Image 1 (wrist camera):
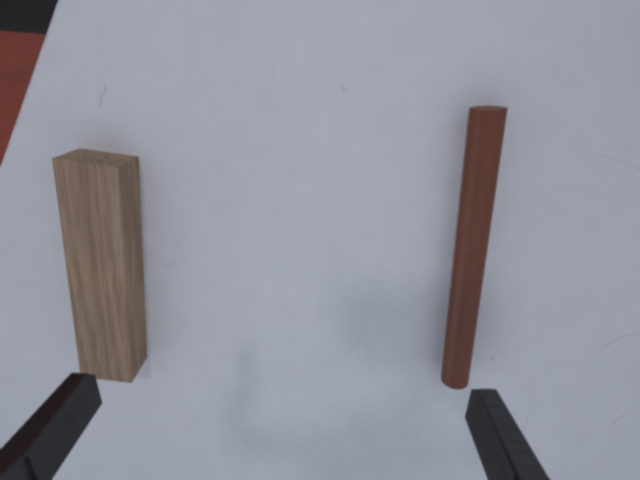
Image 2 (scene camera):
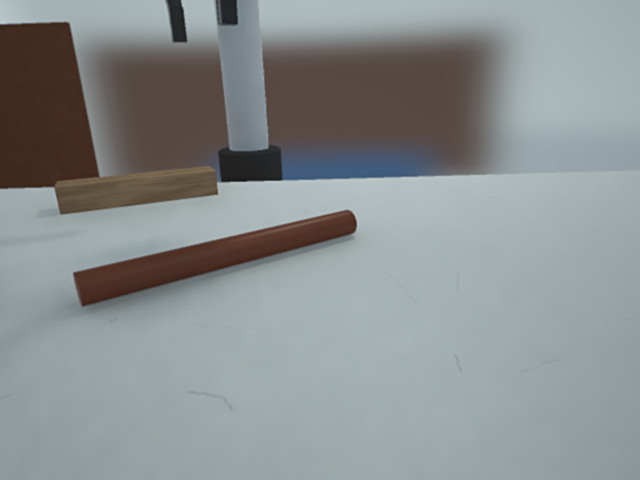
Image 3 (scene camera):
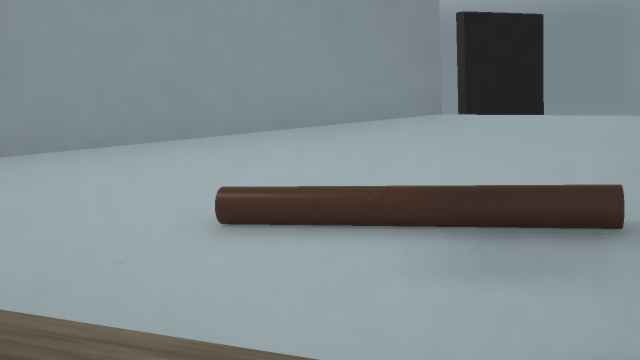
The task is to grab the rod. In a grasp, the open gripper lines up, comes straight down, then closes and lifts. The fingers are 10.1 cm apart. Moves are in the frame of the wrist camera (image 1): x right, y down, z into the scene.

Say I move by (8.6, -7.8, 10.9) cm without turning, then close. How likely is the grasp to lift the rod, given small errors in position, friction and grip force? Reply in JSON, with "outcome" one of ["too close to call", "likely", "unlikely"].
{"outcome": "likely"}
